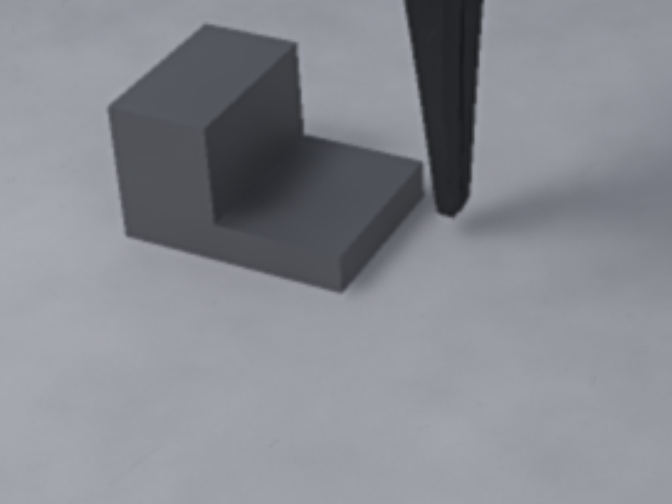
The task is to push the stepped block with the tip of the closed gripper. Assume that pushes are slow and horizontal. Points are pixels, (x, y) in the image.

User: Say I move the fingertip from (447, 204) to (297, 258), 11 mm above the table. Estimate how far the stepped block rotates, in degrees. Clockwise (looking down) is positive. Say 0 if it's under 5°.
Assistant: 24
